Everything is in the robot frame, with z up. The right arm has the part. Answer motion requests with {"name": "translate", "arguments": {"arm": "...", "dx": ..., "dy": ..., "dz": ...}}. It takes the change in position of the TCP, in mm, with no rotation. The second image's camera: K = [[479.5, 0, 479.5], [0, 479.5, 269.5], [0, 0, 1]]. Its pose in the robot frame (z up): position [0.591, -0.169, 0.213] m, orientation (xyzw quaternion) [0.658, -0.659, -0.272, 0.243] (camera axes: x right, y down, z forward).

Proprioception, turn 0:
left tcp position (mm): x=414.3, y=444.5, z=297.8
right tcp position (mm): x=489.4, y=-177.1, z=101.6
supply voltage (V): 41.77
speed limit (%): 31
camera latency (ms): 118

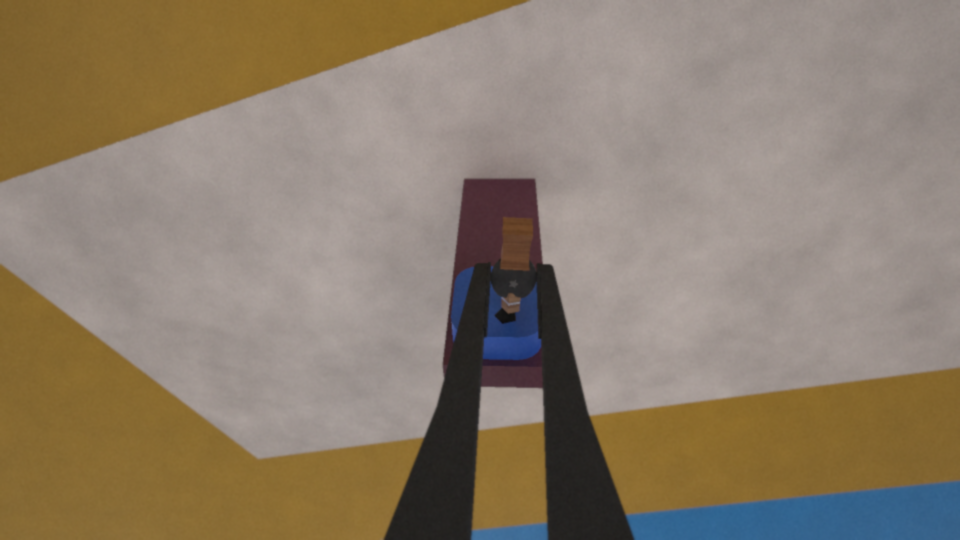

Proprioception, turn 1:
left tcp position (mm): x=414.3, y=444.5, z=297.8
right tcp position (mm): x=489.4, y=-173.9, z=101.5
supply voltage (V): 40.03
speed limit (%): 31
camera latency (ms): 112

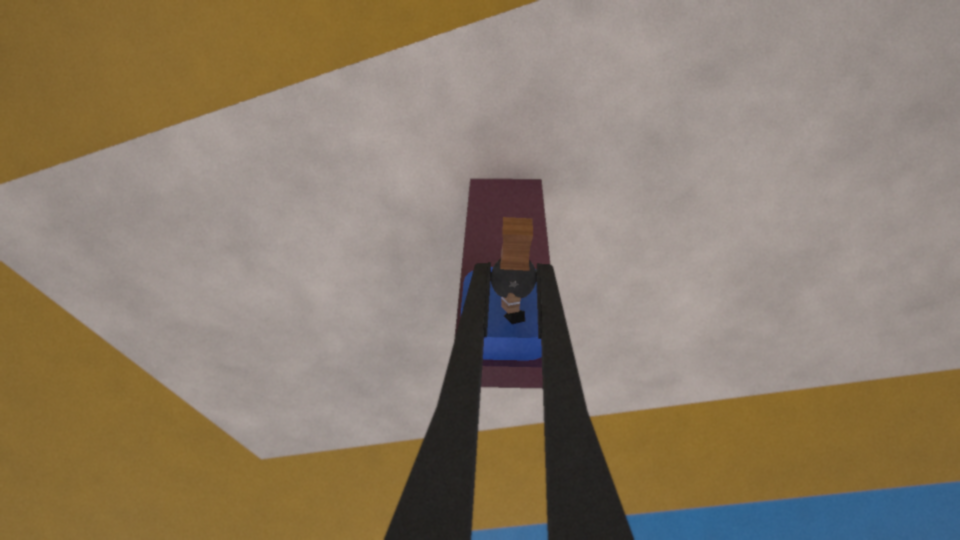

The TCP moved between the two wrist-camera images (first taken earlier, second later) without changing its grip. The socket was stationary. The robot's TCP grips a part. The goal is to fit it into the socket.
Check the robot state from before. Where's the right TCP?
x=489.4, y=-173.9, z=101.5
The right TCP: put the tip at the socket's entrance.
{"name": "translate", "arguments": {"arm": "right", "dx": -5.2, "dy": -1.6, "dz": -0.9}}
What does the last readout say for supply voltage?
40.03 V
